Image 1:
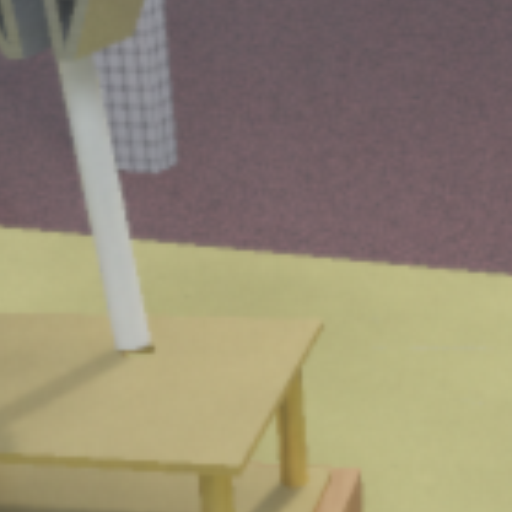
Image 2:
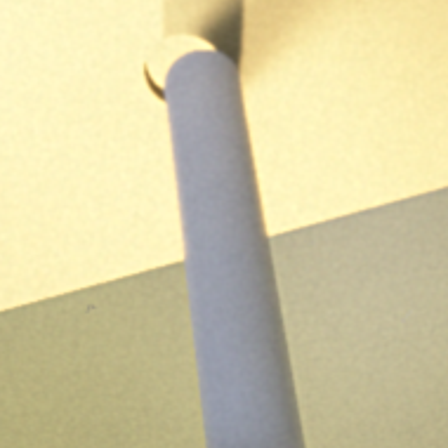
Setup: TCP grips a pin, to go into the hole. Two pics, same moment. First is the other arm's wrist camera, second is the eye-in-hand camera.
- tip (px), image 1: (132, 344)
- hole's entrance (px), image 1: (137, 350)
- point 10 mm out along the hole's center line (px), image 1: (131, 294)
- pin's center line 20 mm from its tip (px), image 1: (110, 231)
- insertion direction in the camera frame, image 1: [0.11, 0.93, 0.36]
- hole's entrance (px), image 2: (183, 72)
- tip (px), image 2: (202, 84)
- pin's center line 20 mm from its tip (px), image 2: (225, 244)
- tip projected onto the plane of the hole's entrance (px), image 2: (202, 81)
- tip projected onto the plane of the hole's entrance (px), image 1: (133, 347)
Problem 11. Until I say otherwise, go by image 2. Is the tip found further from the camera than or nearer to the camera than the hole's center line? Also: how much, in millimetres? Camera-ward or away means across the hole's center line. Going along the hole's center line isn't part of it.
further, 0.6 mm
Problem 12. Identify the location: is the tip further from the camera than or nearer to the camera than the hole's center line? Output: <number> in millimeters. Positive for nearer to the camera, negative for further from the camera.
-0.6
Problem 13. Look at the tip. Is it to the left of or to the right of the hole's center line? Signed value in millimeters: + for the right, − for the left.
+1.5
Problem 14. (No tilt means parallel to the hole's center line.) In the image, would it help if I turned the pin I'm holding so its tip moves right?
Yes
